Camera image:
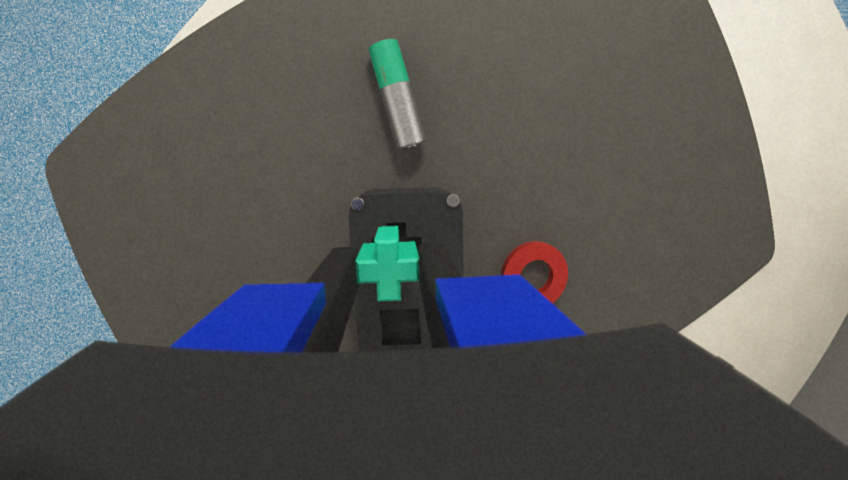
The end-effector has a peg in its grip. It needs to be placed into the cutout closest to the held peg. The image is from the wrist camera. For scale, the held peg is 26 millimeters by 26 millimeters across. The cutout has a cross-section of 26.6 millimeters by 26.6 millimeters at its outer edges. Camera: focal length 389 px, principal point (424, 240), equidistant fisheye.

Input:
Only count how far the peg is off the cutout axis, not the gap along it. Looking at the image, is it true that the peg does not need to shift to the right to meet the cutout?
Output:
No
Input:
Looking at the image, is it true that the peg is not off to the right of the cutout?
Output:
Yes
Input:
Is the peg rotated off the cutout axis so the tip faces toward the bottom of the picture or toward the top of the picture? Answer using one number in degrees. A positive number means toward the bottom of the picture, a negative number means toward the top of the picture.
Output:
0
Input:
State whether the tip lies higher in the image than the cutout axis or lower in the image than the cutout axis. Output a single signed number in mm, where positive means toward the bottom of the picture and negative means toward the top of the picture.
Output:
-0.1
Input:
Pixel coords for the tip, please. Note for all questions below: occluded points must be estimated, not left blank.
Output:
(389, 251)
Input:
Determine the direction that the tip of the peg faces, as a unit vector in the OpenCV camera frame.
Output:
[-0.07, -0.18, 0.98]
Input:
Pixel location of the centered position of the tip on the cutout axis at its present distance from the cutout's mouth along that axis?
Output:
(397, 251)
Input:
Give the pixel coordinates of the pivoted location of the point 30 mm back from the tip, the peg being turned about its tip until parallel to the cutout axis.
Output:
(388, 266)
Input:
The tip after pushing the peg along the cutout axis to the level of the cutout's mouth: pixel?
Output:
(389, 247)
